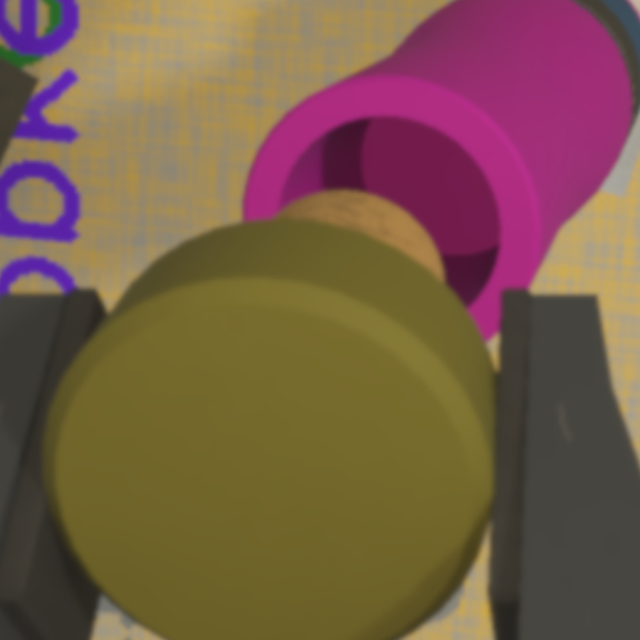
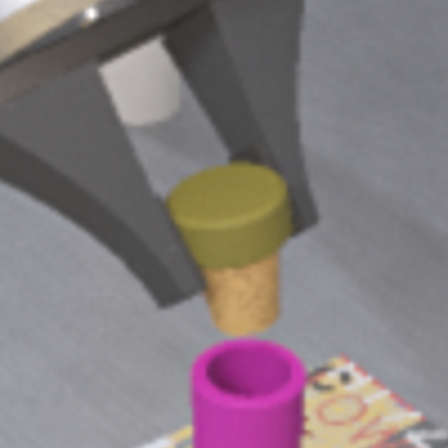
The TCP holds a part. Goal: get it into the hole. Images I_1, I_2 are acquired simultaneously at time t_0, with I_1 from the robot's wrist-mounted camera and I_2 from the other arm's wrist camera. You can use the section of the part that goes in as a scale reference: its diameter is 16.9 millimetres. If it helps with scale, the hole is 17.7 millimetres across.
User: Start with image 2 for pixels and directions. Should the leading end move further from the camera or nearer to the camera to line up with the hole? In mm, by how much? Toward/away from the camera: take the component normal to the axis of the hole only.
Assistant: nearer, 0.5 mm

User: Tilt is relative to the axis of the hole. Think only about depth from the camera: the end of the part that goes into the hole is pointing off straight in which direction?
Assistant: Toward the camera

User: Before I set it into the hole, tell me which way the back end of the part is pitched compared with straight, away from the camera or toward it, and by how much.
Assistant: Away from the camera by 2°
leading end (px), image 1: (346,282)
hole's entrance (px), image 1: (388,228)
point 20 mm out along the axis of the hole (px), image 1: (317,298)
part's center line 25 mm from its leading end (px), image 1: (273,470)
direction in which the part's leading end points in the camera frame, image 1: [0.01, -0.35, 0.94]
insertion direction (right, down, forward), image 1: [0.11, -0.21, 0.97]
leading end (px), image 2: (246,316)
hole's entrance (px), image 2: (248,371)
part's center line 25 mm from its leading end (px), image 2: (226,203)
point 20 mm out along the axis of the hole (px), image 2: (250,288)
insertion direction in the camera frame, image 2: [-0.03, 0.70, 0.71]
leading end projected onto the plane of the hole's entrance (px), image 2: (245,369)
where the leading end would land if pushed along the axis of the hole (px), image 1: (389,238)

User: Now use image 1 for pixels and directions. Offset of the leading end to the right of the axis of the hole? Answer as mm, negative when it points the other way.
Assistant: +0.1
